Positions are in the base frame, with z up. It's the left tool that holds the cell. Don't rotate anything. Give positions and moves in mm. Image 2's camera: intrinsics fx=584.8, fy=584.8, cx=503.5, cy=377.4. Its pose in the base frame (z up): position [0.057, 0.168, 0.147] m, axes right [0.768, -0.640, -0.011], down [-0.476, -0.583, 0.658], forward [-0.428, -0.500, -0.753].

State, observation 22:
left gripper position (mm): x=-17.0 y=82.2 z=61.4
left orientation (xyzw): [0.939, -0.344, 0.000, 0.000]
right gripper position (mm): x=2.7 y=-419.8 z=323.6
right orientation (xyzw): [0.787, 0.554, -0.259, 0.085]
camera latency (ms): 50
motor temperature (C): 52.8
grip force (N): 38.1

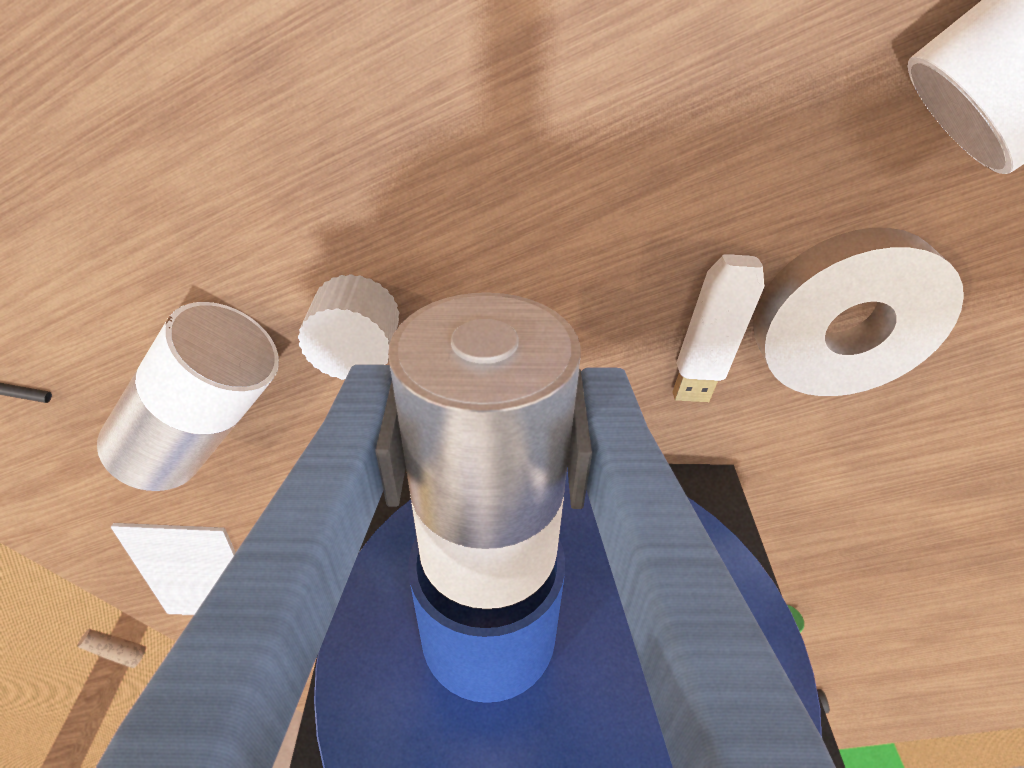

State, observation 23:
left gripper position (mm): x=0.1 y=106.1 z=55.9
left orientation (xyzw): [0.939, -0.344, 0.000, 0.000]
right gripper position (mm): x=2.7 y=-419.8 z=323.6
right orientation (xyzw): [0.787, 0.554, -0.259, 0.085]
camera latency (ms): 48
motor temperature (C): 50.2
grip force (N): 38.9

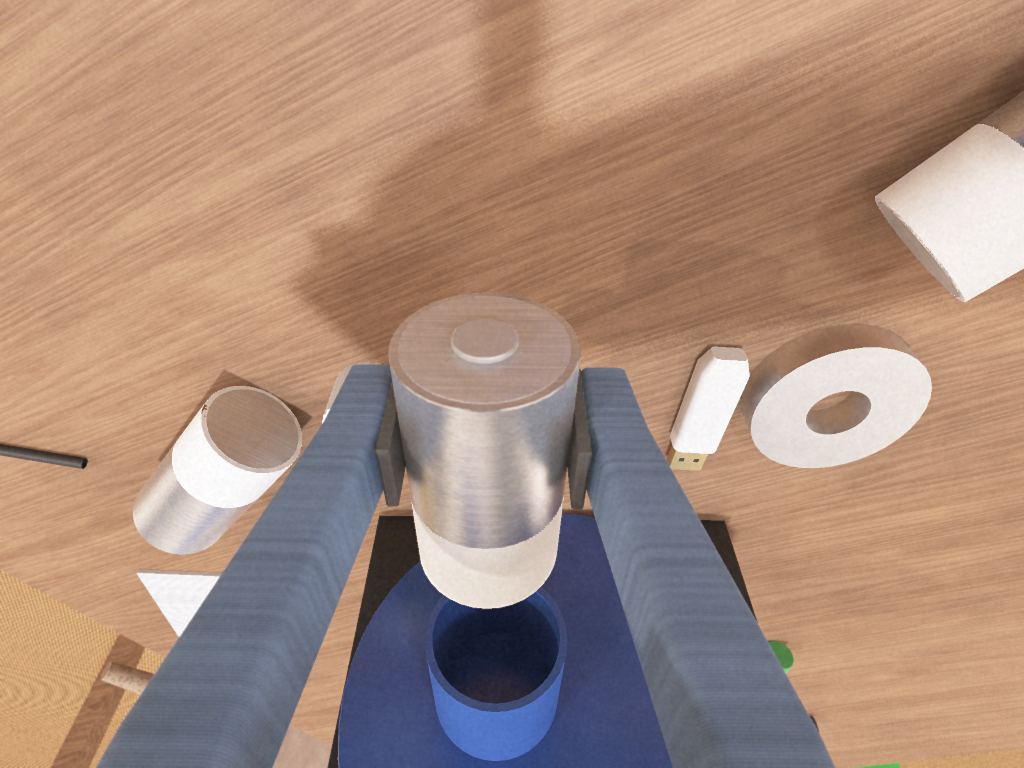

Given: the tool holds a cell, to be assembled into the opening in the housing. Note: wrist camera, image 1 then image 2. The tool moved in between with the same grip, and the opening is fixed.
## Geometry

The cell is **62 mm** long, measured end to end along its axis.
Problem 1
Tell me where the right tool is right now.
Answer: x=2.7 y=-419.8 z=323.6
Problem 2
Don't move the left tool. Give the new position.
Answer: x=0.1 y=106.1 z=55.9
